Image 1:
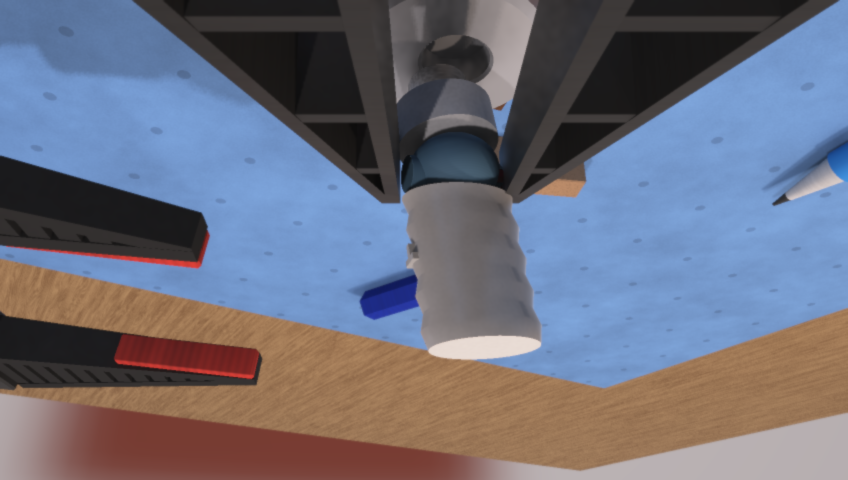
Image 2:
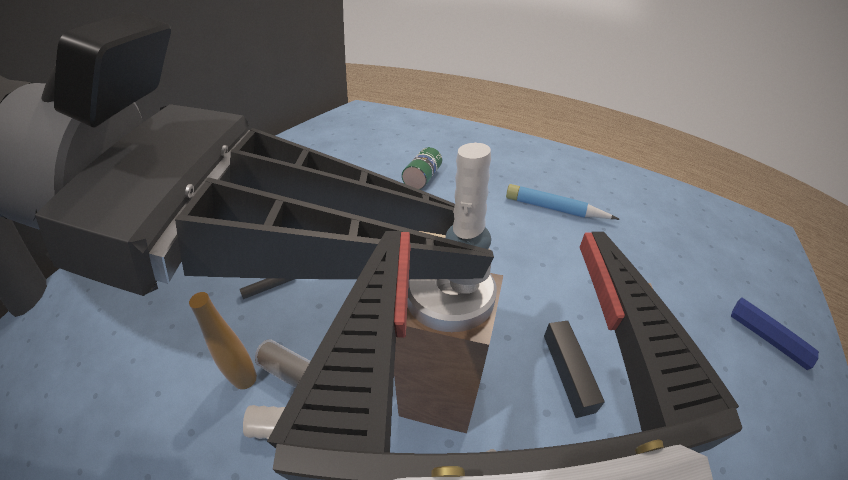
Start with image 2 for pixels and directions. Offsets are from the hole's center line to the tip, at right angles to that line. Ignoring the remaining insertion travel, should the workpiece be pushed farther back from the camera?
Yes.

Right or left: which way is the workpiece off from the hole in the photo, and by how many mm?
Right, 5.7 mm

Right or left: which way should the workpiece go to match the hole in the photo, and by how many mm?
Left, 5.7 mm

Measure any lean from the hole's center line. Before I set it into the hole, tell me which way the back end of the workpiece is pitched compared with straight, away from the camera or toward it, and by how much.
Away from the camera by 8°

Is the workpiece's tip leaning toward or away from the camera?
It's leaning toward the camera.

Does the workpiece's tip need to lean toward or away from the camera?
It needs to lean away from the camera.
